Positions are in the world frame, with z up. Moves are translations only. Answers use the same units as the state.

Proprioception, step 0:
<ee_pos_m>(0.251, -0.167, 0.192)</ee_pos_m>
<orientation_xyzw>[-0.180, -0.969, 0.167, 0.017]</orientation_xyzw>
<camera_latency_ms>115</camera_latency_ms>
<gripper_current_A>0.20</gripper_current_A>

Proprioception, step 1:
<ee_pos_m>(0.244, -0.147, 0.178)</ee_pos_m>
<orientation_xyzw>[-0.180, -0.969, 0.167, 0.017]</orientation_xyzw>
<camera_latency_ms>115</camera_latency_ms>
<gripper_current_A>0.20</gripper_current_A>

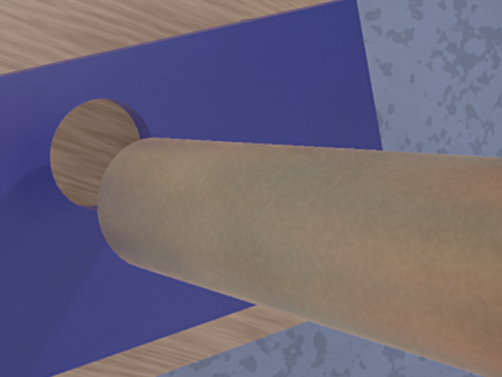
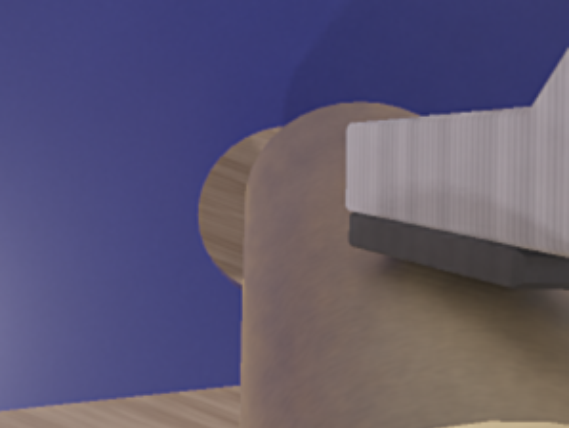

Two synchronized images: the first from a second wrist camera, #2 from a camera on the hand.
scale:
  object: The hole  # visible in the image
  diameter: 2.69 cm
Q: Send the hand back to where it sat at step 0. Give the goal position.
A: (0.251, -0.167, 0.192)
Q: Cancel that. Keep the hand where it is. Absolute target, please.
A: (0.244, -0.147, 0.178)
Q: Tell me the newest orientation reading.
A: [-0.180, -0.969, 0.167, 0.017]
